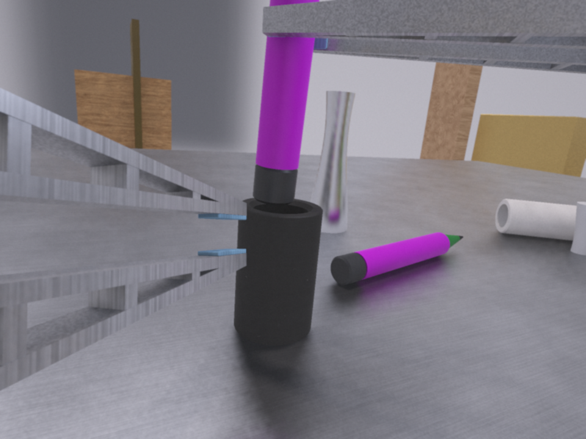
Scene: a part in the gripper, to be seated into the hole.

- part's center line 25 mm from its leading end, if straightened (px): [278, 129]
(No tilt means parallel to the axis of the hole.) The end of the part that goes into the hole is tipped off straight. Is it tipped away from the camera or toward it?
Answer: away
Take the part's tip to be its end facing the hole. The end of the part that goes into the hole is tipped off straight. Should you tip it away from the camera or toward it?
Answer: toward
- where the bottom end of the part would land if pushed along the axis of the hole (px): [272, 206]
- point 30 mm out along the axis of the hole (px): [287, 123]
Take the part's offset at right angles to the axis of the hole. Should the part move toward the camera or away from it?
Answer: away
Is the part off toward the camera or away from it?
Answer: toward
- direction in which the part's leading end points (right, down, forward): [-0.12, 0.94, 0.32]
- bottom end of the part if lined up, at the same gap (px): [281, 198]
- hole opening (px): [281, 205]
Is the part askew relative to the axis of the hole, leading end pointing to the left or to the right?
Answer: left
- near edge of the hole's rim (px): [281, 212]
